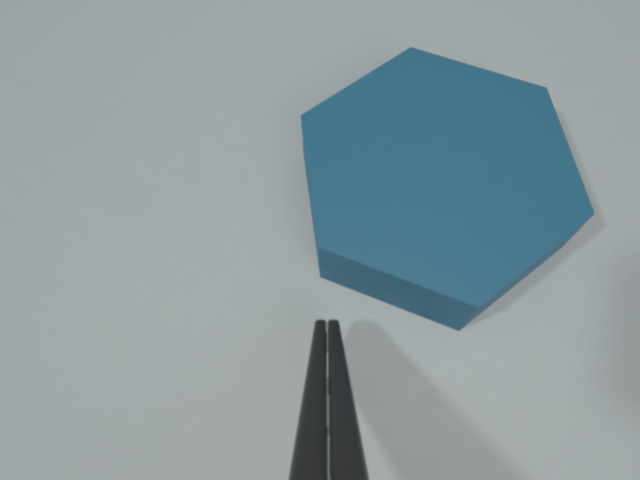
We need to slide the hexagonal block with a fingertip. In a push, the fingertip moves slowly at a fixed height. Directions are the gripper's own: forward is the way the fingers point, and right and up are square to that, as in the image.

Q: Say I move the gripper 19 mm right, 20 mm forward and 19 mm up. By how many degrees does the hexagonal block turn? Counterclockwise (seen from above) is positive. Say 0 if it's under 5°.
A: 0

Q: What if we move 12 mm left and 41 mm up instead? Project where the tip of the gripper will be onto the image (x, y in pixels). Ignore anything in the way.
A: (273, 190)

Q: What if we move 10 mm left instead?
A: (288, 341)
